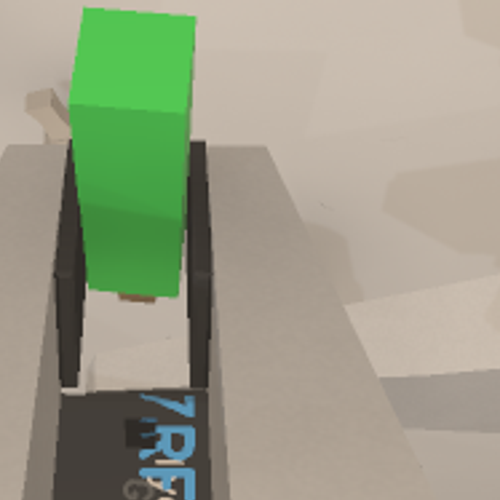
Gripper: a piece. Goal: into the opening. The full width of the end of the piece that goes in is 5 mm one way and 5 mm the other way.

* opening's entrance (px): (140, 433)
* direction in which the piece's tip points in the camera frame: [0.01, 0.47, 0.88]
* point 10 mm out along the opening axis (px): (139, 409)
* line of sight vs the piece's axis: 25 deg
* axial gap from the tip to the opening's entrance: 43.7 mm
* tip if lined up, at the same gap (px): (138, 311)
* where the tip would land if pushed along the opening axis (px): (140, 414)
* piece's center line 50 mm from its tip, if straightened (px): (135, 58)
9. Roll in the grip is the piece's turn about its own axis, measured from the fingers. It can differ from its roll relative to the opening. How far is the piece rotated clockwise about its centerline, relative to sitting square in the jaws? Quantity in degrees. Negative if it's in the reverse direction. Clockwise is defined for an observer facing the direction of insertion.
+6
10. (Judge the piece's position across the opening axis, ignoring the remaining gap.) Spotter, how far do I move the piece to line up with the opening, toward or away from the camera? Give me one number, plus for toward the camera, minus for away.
+3.4 mm
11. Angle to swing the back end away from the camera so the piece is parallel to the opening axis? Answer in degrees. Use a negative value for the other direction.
+4
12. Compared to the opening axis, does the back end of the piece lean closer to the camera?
yes
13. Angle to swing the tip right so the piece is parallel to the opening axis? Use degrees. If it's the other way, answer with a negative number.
0
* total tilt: 4 deg
